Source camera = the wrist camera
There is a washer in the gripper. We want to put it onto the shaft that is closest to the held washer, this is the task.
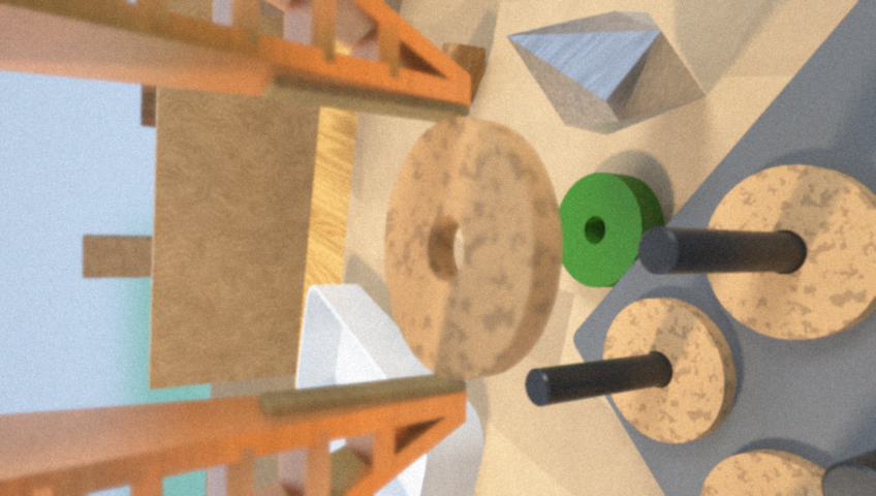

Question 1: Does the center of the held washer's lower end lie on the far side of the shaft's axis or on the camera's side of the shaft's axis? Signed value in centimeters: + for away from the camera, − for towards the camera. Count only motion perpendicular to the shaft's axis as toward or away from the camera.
0.38
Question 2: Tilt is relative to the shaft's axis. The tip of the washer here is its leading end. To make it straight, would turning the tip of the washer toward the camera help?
Yes
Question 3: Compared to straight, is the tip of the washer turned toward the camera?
No
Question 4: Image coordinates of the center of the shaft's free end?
[655, 250]
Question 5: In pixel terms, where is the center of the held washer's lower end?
[472, 248]
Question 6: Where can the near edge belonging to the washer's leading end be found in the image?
[564, 249]
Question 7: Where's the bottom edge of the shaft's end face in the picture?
[654, 271]
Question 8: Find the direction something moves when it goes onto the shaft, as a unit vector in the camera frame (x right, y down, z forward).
[0.86, 0.01, 0.51]
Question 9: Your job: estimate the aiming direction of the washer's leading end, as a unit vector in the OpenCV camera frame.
[0.84, 0.01, 0.55]
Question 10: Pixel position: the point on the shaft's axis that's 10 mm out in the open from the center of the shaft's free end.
[619, 250]
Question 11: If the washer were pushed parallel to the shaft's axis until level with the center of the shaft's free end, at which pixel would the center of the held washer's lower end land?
[639, 250]
